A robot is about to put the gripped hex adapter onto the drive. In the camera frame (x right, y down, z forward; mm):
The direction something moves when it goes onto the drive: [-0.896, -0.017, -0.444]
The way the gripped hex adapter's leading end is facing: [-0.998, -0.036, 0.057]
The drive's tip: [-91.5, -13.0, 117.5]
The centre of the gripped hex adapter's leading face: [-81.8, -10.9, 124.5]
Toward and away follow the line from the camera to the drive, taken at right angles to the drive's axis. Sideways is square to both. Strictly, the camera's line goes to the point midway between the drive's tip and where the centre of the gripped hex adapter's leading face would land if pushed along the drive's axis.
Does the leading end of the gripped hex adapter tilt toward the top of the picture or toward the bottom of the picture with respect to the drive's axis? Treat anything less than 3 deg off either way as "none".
none

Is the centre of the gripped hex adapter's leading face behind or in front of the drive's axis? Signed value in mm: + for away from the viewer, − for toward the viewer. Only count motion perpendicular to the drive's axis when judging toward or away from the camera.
2

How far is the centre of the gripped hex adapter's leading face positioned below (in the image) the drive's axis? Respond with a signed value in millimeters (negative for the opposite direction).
2

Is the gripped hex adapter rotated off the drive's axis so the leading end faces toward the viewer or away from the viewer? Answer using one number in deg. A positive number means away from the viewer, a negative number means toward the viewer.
30
